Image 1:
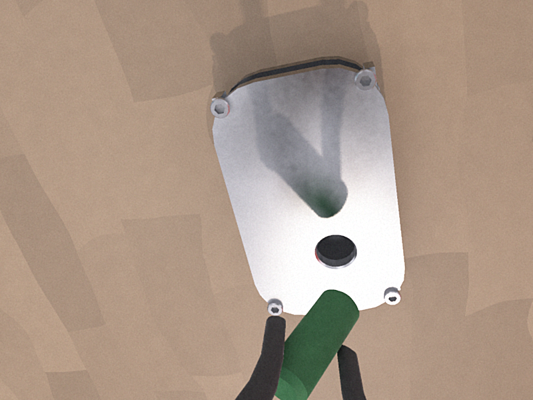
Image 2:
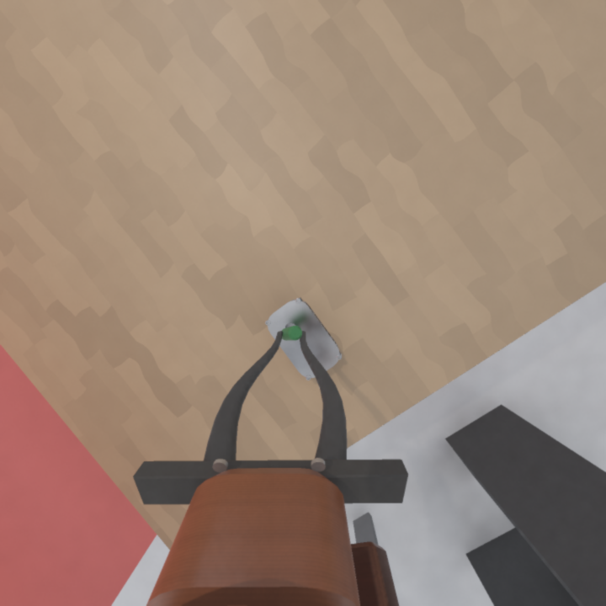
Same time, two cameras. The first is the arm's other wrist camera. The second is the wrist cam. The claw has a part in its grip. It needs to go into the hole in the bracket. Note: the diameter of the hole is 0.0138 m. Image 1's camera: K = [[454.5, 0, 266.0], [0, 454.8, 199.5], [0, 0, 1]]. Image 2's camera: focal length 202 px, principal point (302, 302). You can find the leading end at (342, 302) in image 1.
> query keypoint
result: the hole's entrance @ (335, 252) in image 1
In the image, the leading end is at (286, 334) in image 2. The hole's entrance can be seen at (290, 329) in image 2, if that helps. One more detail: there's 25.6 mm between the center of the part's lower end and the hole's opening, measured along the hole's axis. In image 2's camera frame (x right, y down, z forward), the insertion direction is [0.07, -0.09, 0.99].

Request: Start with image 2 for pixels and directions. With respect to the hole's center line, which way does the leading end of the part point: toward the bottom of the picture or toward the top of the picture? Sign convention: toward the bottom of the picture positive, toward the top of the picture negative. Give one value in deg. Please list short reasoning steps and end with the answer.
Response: Leading end at (286, 334)
30 mm back along its center line: (294, 333)
If it were straight, that would be at (281, 342)
The difference has a component of 8.5 px toward the top of the picture
At about 1.08 px/mm, that's 8.5 / 1.08 = 7.9 mm
Its tail end leans asin(7.9 / 30) = 15° that way, so its leading end points toward the bottom of the picture
So: 15
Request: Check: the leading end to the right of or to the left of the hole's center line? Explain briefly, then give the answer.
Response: Leading end at (286, 334), hole at (290, 329)
Gap along the axis ≈ 25.6 mm
Pushed straight in, it lands at (289, 329)
Its miss has a component of 1.4 px to the left
Scale that way ≈ 0.84 px/mm
Offset = 1.4 / 0.84 = 1.7 mm
So: left
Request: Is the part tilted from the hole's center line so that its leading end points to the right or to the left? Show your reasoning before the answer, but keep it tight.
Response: Leading end at (286, 334)
30 mm back along its center line: (294, 333)
If it were straight, that would be at (281, 342)
The difference has a component of 12.7 px to the right
At about 1.09 px/mm, that's 12.7 / 1.09 = 11.7 mm
Its tail end leans asin(11.7 / 30) = 23° that way, so its leading end points to the left
So: left
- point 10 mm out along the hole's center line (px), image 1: (336, 269)
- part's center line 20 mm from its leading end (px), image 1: (310, 347)
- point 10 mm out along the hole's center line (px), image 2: (289, 331)
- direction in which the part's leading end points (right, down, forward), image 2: [-0.32, 0.18, 0.93]
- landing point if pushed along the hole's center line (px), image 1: (339, 254)
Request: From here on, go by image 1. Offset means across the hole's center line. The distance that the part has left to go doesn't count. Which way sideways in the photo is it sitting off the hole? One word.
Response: right
